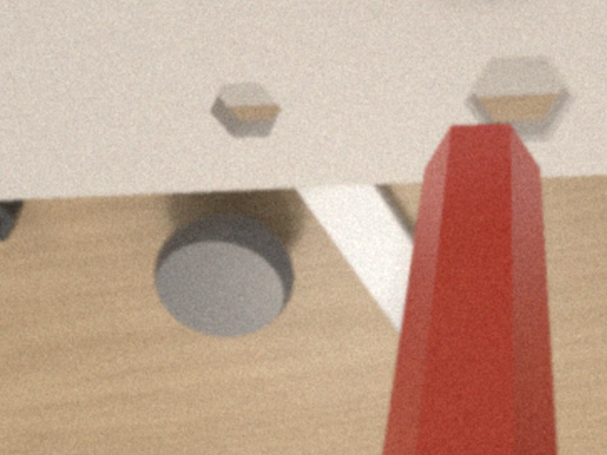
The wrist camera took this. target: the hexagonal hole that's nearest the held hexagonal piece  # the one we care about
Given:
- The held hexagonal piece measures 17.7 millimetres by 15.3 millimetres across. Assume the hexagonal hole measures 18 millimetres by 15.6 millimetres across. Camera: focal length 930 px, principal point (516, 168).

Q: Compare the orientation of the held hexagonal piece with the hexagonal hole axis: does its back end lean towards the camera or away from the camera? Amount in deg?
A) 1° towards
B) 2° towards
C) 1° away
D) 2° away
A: B
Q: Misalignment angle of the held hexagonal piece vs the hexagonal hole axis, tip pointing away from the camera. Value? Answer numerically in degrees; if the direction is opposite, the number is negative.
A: 2
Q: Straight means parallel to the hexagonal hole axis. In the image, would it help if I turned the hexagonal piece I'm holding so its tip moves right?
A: No
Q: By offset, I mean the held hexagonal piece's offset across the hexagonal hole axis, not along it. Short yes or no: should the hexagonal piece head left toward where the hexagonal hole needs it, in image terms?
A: No
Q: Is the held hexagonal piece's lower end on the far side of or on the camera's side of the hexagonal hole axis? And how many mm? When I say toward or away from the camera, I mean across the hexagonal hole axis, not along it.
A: camera's side, 3.4 mm
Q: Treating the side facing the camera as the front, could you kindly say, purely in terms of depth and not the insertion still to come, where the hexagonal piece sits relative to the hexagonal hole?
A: In front of it
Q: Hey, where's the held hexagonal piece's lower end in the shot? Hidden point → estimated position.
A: (482, 166)
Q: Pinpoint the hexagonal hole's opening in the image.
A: (520, 100)
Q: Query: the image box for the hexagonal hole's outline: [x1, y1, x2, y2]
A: [472, 59, 567, 138]
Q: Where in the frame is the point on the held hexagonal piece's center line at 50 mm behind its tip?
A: (471, 406)
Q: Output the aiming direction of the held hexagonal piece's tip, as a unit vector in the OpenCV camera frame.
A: [-0.01, -0.51, 0.86]
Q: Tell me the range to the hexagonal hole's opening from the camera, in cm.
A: 16.6 cm
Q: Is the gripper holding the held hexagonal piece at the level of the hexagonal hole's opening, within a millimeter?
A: no
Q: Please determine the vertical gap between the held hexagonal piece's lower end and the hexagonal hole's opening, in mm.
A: 26.2 mm
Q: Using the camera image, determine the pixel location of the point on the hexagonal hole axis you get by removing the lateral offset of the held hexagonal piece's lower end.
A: (530, 180)
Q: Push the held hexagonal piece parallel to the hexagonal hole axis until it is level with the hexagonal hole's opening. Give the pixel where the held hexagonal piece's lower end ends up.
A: (478, 86)
